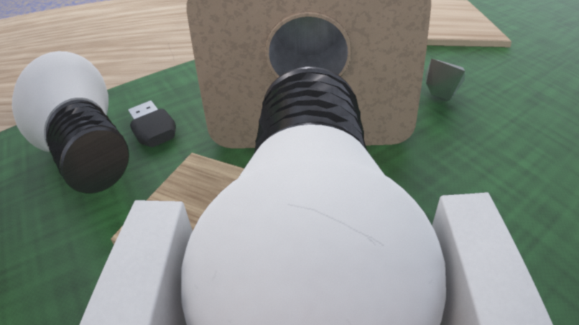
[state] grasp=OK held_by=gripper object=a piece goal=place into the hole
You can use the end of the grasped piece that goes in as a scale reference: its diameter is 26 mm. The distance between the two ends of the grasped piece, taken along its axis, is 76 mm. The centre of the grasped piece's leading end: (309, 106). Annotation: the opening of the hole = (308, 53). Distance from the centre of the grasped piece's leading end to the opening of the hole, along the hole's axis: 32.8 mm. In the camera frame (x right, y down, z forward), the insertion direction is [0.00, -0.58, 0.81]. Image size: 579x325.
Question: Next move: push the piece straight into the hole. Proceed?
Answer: Yes. It's lined up and straight, so push it straight in.
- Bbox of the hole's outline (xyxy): [268, 16, 347, 87]
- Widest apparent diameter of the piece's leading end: 88 px
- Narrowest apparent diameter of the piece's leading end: 73 px
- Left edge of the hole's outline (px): (268, 54)
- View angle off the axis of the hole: 25.5°
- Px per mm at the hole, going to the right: 3.0
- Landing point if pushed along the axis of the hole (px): (308, 53)
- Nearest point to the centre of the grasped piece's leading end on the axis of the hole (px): (309, 106)
